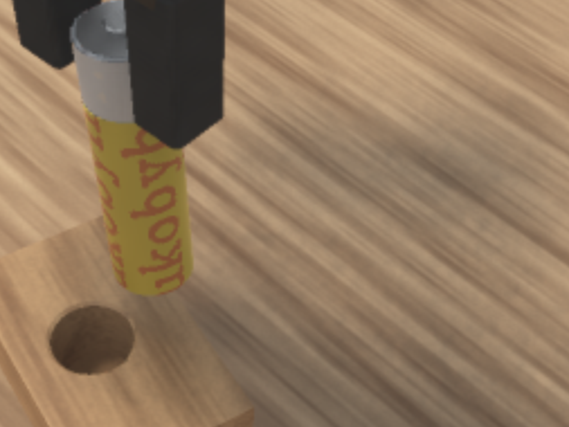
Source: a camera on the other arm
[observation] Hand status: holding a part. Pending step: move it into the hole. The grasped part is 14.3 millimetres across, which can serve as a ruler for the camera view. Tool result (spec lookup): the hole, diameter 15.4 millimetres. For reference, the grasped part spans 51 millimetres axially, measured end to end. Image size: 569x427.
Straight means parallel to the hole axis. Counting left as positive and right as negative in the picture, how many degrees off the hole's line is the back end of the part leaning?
2°
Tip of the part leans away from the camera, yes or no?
No
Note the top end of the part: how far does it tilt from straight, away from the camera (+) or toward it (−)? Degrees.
3°
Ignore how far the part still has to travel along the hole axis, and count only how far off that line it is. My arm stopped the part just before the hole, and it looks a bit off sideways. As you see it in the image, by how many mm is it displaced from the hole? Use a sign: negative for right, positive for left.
-12.4 mm
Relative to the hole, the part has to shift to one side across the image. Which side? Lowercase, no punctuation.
left
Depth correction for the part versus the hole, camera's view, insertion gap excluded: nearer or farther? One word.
nearer
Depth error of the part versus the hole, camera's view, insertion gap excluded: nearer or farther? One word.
farther
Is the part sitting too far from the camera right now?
Yes
